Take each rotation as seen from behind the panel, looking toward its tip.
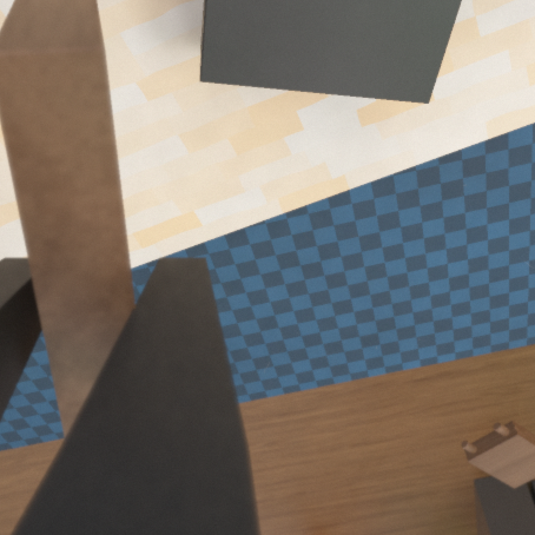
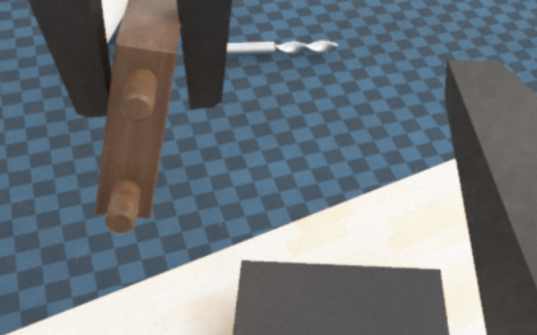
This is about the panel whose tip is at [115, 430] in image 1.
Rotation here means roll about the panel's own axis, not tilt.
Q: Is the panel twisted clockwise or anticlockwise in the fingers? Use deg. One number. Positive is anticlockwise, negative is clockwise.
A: +14

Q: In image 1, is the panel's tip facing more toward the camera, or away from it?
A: away
